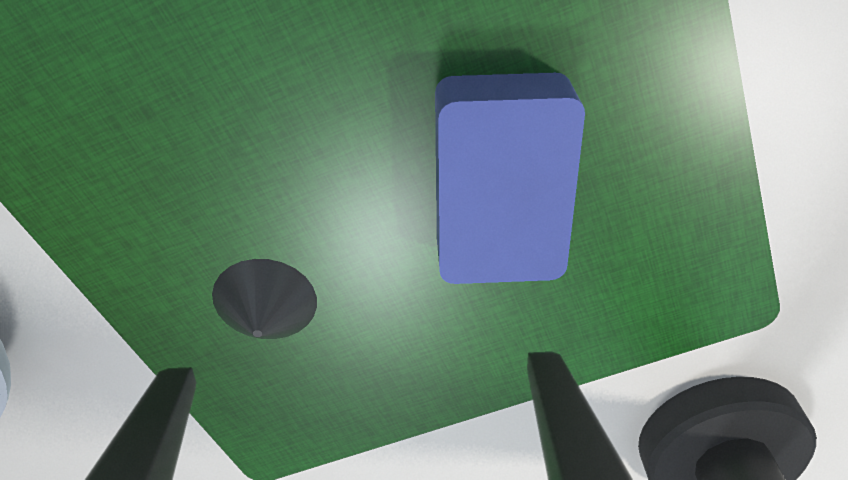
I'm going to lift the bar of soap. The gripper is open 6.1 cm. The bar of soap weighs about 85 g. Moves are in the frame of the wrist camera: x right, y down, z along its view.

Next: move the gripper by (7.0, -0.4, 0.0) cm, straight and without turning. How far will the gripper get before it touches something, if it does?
All the way
